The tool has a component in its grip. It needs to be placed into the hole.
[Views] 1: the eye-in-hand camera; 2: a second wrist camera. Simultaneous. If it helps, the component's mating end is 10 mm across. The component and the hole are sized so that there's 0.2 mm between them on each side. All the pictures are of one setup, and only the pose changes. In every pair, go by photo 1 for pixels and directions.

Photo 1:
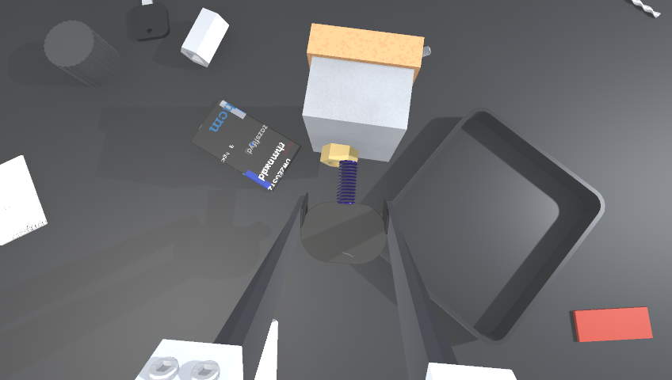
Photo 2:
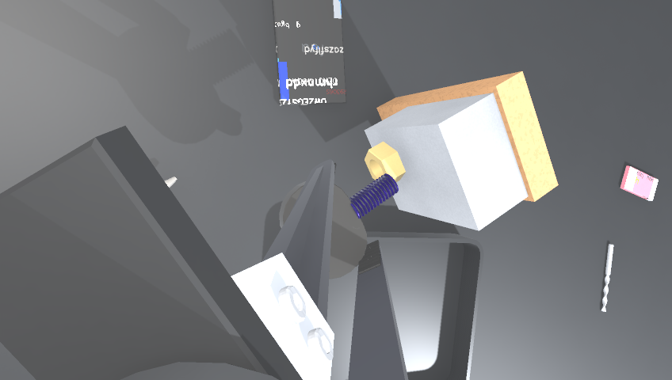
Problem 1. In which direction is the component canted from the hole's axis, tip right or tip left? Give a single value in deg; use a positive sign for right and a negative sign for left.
-4

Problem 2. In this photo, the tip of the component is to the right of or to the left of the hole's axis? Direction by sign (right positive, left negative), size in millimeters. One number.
5.1

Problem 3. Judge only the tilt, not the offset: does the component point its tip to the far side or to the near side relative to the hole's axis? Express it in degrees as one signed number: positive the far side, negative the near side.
-1
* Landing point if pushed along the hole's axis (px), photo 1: (348, 161)
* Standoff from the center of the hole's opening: 0.5 mm

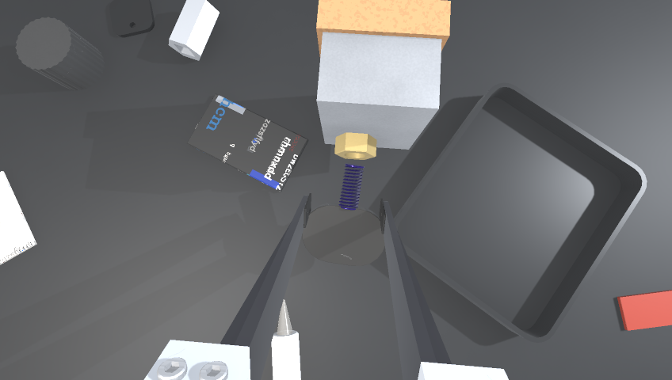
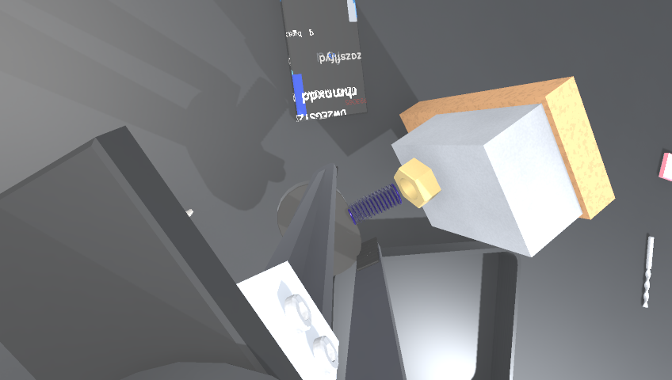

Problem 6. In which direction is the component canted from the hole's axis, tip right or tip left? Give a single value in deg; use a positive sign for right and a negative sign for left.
5

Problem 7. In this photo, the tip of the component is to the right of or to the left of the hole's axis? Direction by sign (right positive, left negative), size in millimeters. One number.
0.1

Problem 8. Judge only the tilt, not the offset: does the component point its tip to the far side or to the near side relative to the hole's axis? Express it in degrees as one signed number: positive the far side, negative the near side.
-16
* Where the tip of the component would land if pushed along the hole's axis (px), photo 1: (355, 157)
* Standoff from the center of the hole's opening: 3.7 mm

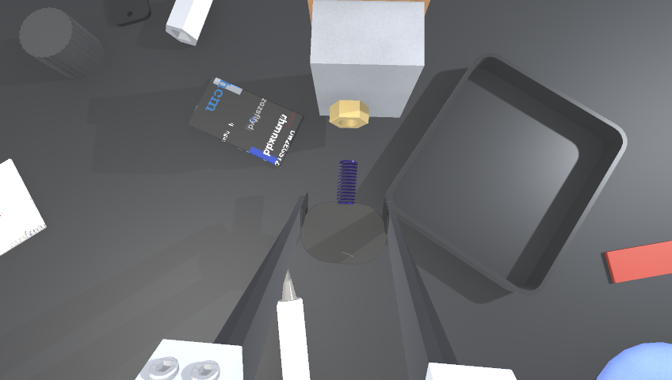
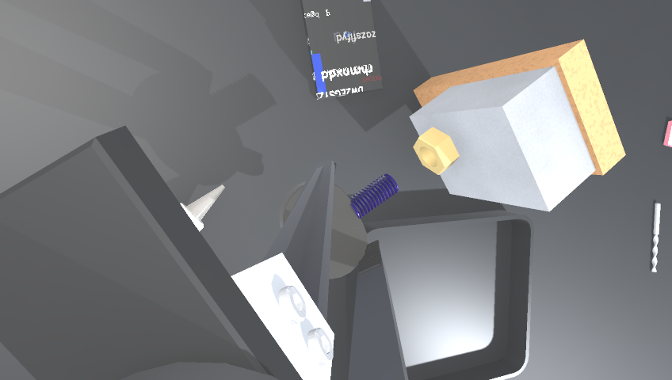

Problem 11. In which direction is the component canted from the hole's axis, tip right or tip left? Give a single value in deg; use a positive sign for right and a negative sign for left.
2

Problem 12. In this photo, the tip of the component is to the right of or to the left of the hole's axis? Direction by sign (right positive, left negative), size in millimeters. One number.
0.4

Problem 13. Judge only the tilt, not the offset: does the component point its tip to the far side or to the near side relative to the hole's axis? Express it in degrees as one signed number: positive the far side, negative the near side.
0
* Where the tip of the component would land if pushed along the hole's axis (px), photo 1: (349, 125)
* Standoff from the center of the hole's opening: 19.4 mm
